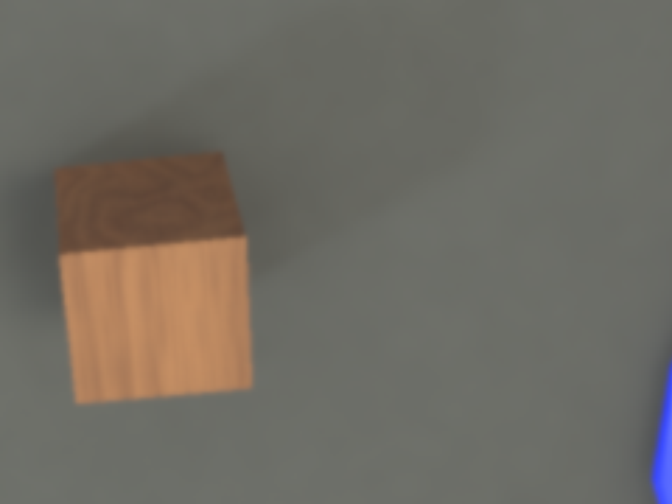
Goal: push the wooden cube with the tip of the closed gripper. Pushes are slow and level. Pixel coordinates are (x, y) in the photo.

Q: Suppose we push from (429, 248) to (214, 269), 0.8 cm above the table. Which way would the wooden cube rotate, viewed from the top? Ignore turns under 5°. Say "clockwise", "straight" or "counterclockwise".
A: clockwise
